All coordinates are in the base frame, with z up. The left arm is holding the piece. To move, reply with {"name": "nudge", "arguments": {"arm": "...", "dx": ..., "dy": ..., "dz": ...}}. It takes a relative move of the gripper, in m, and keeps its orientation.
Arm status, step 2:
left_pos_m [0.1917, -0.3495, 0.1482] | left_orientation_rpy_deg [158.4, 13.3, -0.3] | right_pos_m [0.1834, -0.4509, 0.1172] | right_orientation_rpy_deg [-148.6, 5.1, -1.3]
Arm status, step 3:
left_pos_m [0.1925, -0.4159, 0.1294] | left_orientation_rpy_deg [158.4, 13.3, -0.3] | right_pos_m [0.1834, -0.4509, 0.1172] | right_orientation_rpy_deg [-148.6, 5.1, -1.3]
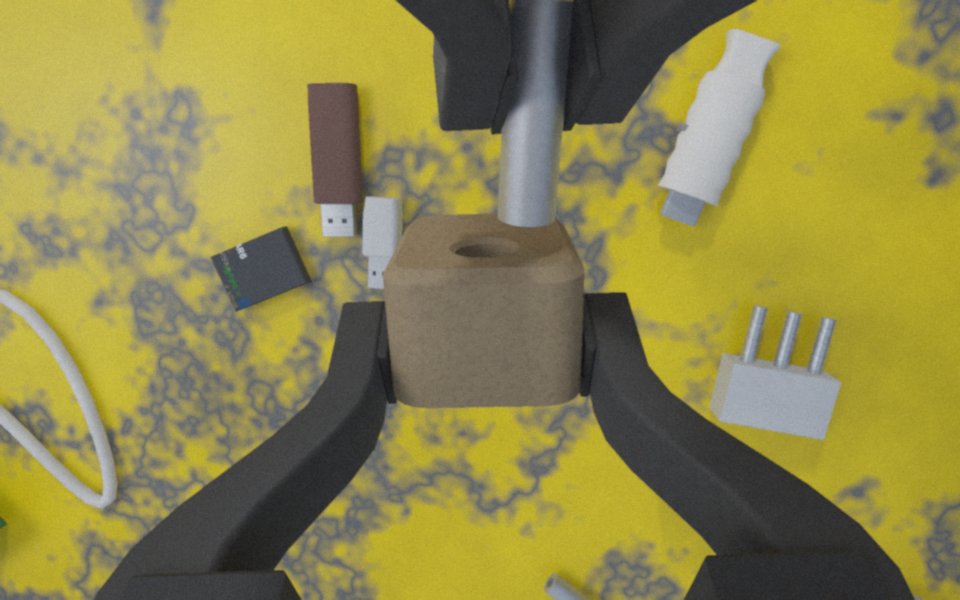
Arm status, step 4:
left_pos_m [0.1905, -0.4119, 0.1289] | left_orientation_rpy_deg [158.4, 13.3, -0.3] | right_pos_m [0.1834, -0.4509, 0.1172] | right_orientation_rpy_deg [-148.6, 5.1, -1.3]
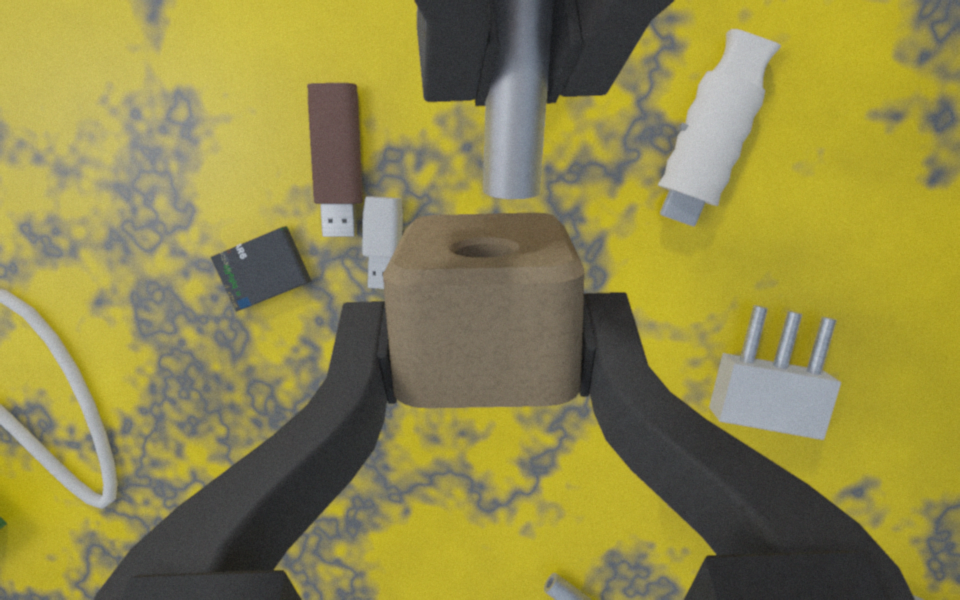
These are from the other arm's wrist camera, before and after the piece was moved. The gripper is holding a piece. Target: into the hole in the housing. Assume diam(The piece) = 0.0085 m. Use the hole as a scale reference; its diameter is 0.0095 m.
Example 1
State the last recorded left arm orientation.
[158.4, 13.3, -0.3]

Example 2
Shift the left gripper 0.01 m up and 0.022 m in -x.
{"name": "nudge", "arguments": {"arm": "left", "dx": -0.0220, "dy": 0.0000, "dz": 0.0100}}

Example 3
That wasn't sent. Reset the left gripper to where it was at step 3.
{"name": "nudge", "arguments": {"arm": "left", "dx": 0.0020, "dy": -0.0040, "dz": 0.0005}}
